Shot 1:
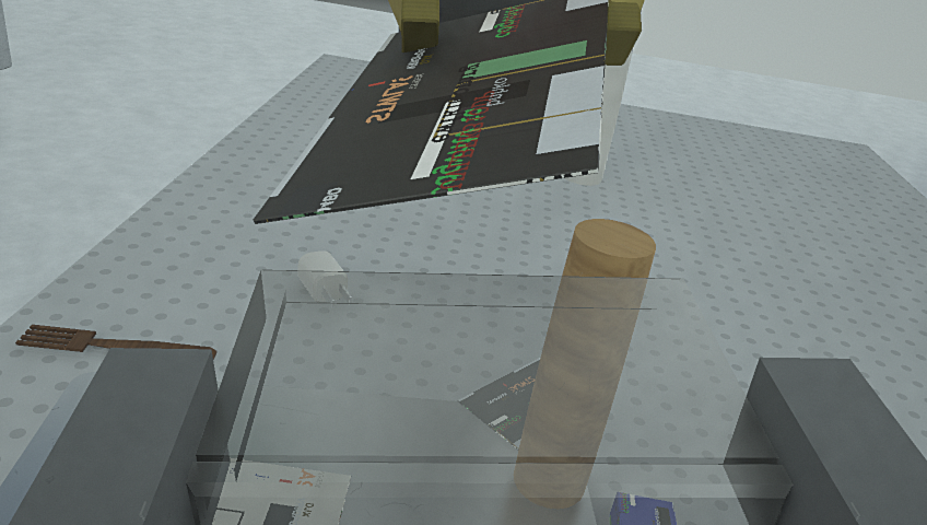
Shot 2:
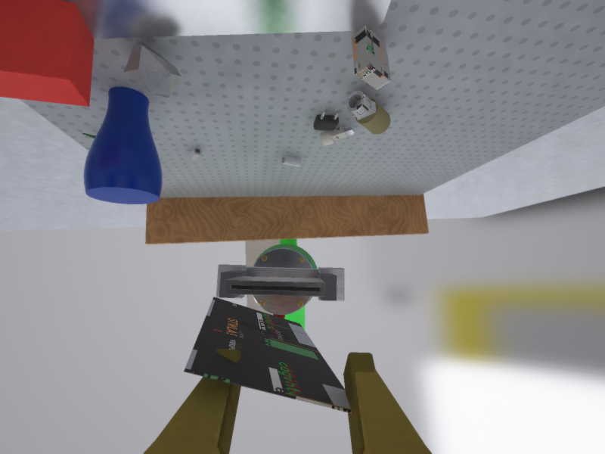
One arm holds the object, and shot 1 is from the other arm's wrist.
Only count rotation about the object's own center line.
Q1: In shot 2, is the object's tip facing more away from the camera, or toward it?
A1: away
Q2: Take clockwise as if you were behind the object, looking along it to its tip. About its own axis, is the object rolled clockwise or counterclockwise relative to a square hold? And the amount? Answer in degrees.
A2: 19° clockwise
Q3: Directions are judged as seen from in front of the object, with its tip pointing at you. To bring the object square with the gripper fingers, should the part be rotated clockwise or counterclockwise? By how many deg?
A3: 19° clockwise
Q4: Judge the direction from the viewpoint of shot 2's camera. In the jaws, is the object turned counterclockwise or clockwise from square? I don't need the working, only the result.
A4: clockwise
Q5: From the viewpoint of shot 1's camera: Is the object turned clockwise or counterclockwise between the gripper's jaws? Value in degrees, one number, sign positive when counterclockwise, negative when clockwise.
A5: +19
